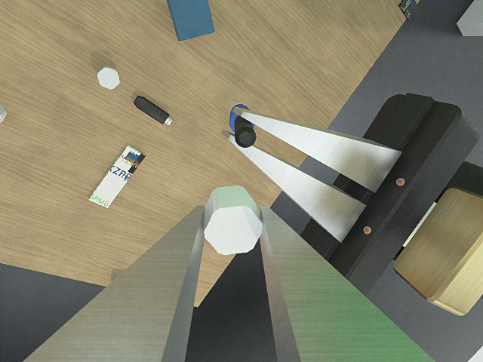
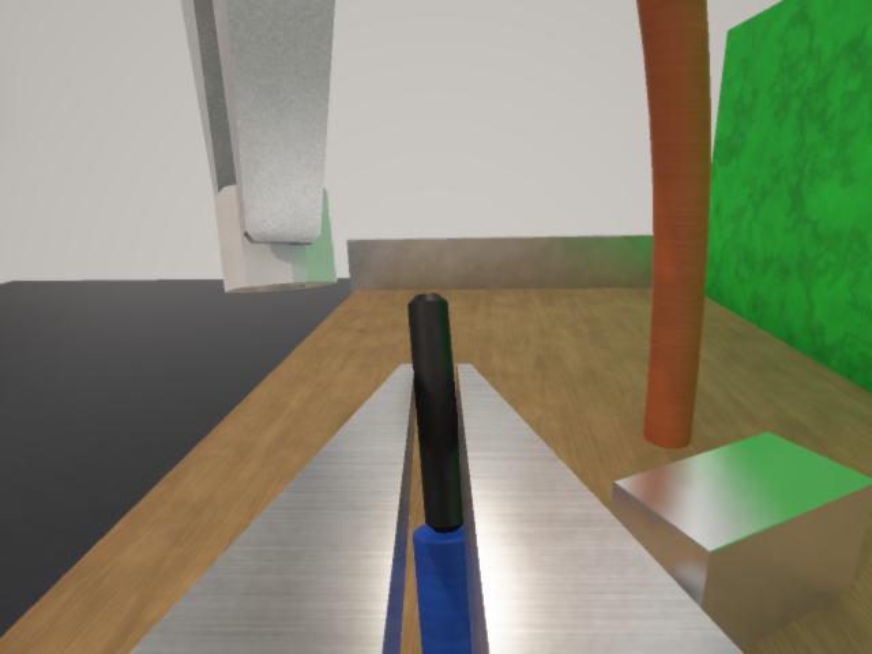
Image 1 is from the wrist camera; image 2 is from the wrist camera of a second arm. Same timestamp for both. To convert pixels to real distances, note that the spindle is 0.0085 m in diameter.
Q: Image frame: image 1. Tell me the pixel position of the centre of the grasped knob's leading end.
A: (229, 207)
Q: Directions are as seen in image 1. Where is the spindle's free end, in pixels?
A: (245, 138)
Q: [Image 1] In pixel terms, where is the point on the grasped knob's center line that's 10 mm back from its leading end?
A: (232, 219)
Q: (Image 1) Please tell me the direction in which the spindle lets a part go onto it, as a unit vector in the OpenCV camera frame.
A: [-0.03, -0.32, 0.95]
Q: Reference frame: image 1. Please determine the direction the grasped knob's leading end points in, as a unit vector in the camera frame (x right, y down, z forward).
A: [-0.12, -0.38, 0.92]
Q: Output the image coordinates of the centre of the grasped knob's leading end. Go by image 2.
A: (282, 288)
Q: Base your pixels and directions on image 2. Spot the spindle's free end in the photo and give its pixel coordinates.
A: (426, 295)
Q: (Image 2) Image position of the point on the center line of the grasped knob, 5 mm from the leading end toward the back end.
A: (279, 262)
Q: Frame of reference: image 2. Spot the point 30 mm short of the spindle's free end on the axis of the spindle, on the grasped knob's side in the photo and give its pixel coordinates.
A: (415, 156)
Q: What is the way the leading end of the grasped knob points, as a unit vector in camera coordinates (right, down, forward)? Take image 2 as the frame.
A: [0.10, 0.99, 0.05]
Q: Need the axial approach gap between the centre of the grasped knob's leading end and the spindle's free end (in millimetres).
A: 2.7
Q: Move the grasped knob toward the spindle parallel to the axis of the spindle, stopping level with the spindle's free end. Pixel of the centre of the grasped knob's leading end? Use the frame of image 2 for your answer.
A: (283, 301)
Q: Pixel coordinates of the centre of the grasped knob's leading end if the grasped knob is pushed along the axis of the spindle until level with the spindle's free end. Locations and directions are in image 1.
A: (230, 204)
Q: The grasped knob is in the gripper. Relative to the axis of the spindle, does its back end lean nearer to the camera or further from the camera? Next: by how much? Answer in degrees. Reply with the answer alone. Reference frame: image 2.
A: 6 degrees nearer
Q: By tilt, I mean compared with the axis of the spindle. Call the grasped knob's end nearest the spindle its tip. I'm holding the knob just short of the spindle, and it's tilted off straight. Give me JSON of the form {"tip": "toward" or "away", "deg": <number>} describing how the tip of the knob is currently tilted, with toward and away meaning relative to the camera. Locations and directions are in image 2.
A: {"tip": "away", "deg": 6}
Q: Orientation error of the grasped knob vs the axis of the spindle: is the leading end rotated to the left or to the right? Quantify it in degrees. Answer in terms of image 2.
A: 2 degrees right
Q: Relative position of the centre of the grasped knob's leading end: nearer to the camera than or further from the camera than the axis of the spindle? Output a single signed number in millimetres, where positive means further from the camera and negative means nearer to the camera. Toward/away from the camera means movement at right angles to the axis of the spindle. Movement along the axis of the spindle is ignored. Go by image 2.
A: -4.3
